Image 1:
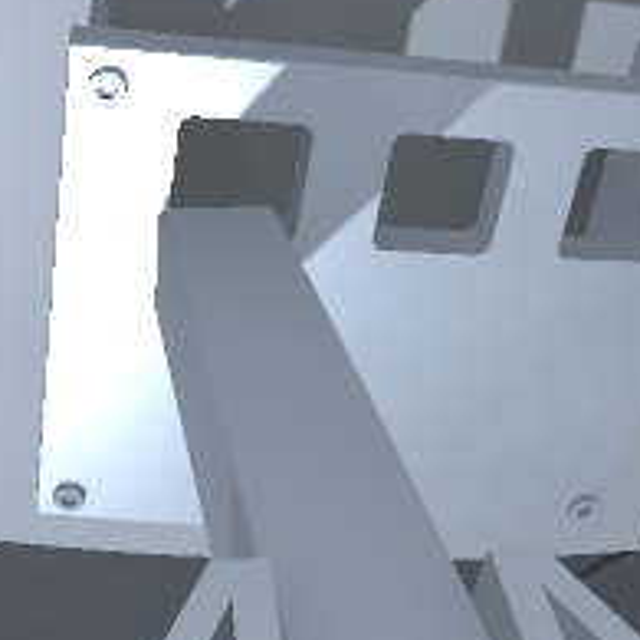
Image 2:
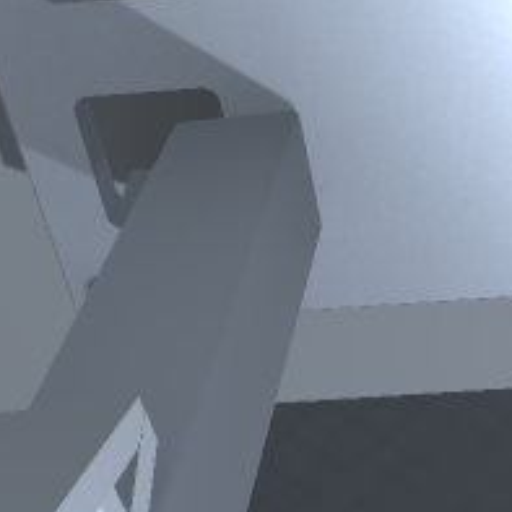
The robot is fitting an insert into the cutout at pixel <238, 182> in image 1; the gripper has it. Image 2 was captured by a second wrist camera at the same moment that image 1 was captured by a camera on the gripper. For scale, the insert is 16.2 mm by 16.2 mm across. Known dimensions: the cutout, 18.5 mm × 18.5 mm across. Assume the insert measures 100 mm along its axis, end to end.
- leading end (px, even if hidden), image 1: (212, 257)
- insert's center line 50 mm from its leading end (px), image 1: (295, 488)
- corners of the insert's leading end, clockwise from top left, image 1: (163, 211), (268, 208), (259, 300), (158, 304)
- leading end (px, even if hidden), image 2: (250, 176)
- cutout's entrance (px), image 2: (161, 161)
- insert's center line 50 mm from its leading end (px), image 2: (167, 397)
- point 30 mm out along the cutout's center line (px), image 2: (125, 300)
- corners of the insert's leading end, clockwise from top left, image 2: (180, 126), (294, 113), (317, 224), (210, 234)
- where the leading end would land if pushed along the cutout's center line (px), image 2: (251, 170)
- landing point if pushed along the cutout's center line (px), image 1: (212, 252)
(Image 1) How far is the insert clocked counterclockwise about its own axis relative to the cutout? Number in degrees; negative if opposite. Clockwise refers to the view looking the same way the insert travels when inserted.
4
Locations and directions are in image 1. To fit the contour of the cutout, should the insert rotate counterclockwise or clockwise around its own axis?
clockwise
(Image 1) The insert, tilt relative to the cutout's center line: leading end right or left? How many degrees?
left, 7°
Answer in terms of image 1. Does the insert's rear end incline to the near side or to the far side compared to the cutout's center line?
near side
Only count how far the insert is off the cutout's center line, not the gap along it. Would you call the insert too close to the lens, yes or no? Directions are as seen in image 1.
No
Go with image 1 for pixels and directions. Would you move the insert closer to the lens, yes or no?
Yes
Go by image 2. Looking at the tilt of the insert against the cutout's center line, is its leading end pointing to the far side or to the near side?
far side
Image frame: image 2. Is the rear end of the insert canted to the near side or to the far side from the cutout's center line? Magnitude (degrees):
near side, 4°
